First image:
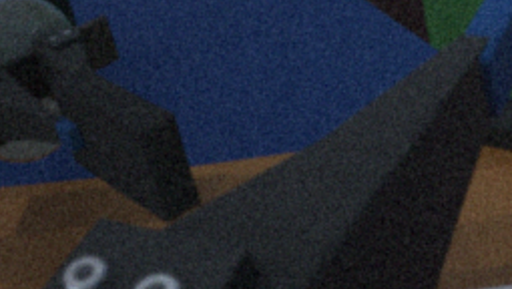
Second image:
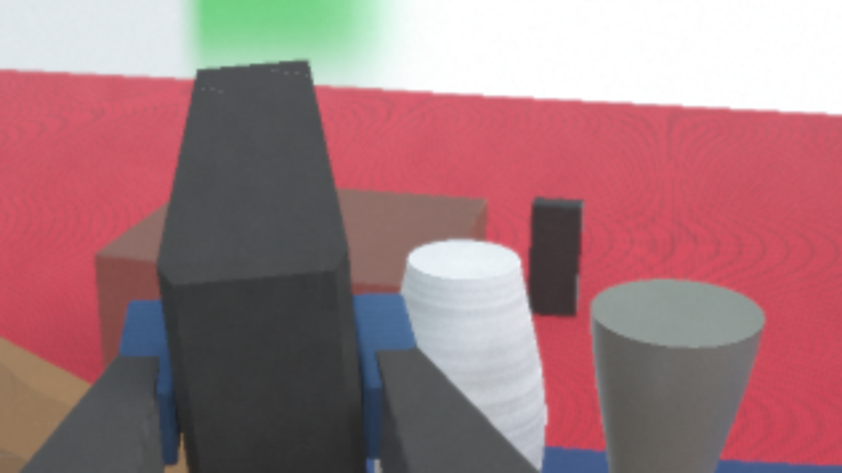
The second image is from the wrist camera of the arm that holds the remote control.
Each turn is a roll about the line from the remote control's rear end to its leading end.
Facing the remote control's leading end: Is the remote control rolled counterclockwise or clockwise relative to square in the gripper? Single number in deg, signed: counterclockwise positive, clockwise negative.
-4.1

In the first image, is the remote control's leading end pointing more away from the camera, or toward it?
Toward
